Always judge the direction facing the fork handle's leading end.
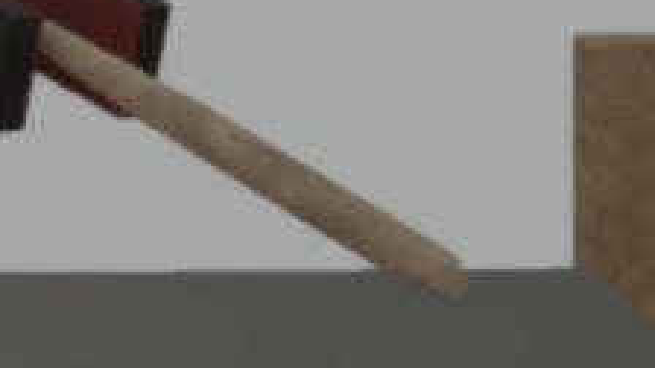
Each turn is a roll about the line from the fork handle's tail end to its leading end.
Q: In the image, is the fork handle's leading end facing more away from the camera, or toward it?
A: toward
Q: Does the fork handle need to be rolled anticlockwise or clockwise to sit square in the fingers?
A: anticlockwise
